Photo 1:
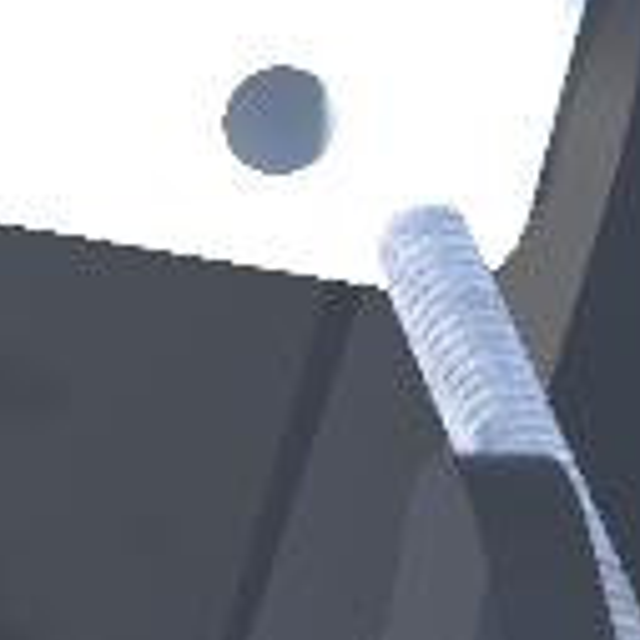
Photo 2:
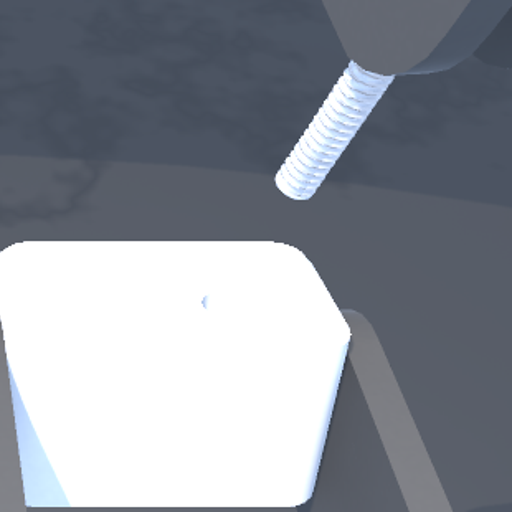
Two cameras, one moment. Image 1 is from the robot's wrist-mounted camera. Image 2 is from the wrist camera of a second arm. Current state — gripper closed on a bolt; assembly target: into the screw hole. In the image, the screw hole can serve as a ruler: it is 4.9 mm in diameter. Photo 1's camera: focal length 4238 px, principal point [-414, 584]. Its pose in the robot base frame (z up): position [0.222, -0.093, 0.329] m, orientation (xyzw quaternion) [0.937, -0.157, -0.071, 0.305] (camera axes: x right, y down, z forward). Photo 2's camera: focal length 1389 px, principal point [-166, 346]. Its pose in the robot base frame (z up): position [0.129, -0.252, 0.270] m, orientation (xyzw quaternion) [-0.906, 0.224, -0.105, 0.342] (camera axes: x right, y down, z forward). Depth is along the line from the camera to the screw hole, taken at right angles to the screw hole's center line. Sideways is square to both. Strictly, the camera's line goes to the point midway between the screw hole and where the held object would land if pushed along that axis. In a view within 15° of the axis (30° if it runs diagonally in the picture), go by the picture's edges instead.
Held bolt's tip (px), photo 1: [420, 238]
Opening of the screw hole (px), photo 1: [280, 120]
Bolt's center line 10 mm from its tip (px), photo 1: [488, 396]
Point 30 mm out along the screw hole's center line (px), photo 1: [379, 333]
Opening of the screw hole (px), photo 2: [226, 304]
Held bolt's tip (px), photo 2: [293, 186]
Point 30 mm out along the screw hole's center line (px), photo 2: [278, 17]
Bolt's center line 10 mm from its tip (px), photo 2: [345, 109]
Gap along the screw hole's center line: 1.4 cm
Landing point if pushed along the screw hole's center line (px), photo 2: [269, 307]
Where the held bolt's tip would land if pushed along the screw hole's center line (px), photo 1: [372, 149]

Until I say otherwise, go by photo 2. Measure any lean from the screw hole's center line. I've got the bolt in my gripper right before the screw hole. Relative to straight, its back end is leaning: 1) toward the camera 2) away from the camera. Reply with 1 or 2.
1

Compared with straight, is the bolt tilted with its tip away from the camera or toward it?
It's tilted with its tip away from the camera.

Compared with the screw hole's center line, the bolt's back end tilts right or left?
Right
